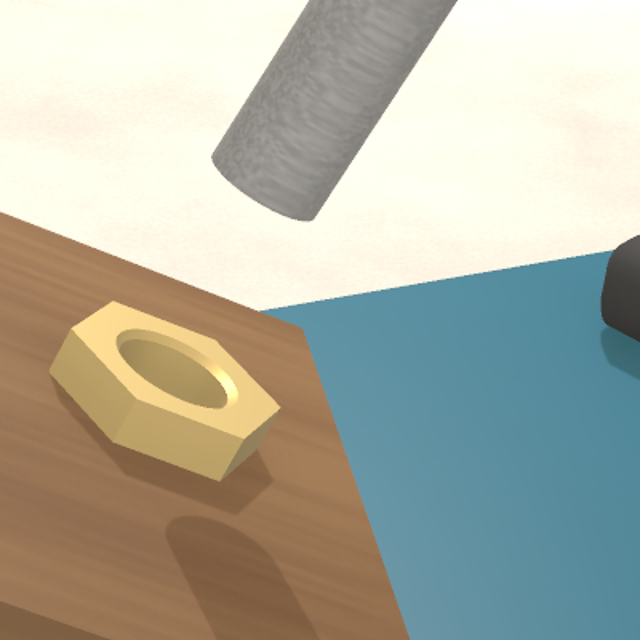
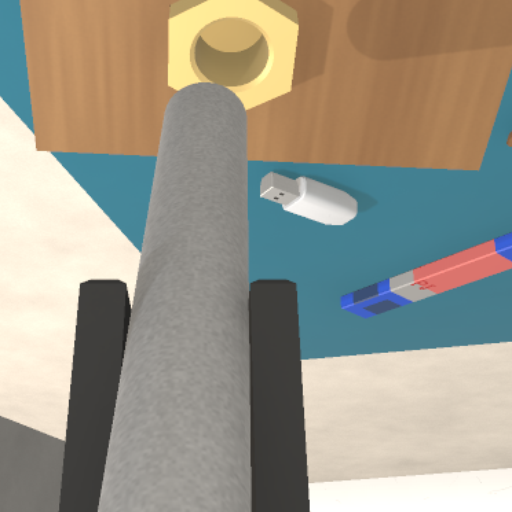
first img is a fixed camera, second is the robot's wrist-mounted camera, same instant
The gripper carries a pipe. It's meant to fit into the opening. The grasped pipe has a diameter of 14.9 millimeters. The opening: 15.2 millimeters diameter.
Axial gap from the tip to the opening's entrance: 0.0247 m
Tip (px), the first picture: (263, 186)
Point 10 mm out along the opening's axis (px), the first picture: (213, 302)
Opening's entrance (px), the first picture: (177, 368)

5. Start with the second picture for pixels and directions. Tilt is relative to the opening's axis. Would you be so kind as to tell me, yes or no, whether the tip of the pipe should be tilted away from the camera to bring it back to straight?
No

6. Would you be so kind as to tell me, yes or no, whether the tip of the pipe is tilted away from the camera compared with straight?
Yes
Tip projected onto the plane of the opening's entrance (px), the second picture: (207, 54)
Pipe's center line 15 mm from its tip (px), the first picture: (329, 83)
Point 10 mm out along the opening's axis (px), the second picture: (232, 80)
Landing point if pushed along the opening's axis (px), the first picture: (172, 350)

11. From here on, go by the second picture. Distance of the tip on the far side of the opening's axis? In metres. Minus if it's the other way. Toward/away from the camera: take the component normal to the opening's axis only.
-0.0003
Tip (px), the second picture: (205, 120)
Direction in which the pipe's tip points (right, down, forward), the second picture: [0.03, -0.58, 0.81]
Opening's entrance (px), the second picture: (231, 56)

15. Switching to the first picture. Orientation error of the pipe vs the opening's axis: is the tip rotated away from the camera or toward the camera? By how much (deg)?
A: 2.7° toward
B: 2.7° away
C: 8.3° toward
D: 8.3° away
A

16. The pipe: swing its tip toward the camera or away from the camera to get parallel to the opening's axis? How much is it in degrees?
2.7° away
